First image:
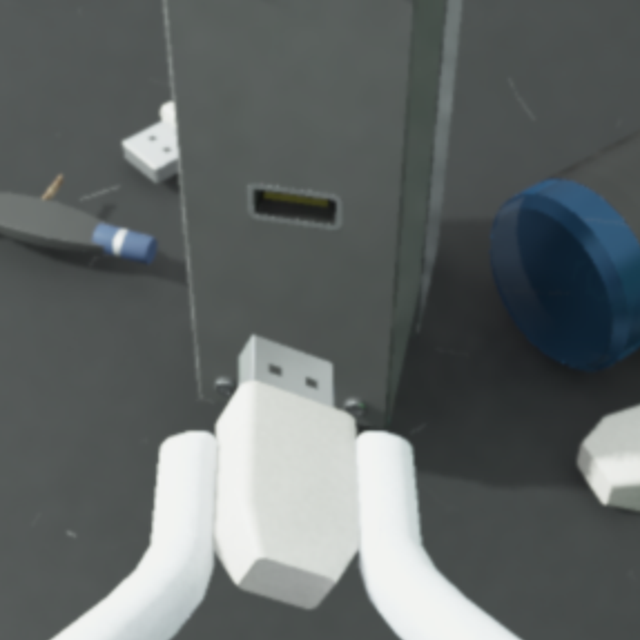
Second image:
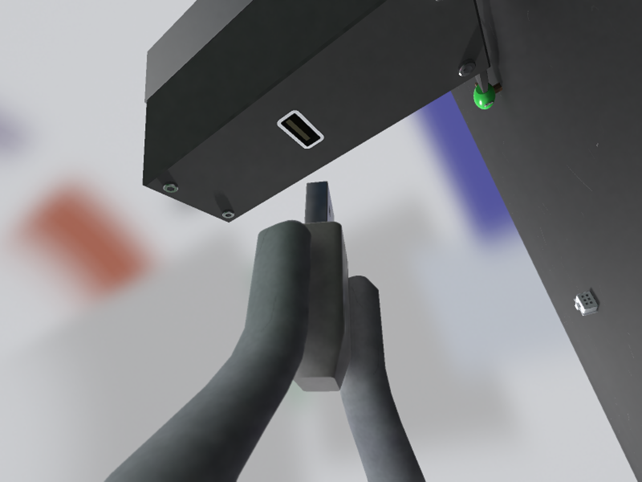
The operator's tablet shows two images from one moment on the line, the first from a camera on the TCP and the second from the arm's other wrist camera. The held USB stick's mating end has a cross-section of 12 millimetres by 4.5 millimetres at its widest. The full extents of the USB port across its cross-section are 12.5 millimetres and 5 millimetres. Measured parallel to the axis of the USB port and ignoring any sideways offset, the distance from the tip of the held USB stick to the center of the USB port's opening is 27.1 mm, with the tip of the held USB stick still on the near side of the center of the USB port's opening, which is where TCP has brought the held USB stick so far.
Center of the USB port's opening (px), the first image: (294,206)
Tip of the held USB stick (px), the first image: (286,359)
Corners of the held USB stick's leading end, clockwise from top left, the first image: (253,333), (333,362), (318,384), (239,356)
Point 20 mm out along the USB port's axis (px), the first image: (263,300)
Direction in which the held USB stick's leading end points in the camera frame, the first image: [0.00, -0.68, 0.73]
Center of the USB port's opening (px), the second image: (301,130)
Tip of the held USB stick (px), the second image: (321,200)
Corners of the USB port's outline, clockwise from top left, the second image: (279,123), (294,112), (321,137), (307,147)
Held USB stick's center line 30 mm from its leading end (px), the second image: (318,331)
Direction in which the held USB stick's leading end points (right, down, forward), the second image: [0.01, -0.82, 0.57]
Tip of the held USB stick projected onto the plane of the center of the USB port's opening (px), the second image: (300,113)
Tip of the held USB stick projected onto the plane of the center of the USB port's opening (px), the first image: (326,228)
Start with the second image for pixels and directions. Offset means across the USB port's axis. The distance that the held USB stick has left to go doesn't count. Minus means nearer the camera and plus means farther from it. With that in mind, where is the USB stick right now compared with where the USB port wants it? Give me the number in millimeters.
-5.8 mm
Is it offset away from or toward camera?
Toward
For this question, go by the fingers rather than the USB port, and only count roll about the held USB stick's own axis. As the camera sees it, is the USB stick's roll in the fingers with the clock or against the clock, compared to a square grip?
with the clock
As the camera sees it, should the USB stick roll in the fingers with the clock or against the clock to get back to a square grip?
against the clock
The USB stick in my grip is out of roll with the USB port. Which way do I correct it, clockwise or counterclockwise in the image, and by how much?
Counterclockwise, by 26°.
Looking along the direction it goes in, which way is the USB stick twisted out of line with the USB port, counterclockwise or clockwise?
It's twisted 26° clockwise out of line.
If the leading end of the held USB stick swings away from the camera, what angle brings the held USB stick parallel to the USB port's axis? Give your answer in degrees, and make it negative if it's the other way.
-9
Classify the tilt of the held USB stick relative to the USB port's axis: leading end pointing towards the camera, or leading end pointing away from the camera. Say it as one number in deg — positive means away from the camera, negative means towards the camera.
+9
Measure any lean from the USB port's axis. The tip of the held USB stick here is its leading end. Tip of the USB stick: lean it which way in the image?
Left
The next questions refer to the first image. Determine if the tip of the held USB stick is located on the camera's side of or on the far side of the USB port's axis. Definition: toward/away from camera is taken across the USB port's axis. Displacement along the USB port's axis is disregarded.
Far side
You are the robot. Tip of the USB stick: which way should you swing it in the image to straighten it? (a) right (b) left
a
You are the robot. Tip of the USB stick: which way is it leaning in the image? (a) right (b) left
b
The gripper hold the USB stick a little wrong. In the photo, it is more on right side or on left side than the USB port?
Right side
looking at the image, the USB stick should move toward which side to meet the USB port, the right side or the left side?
the left side
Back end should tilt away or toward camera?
away
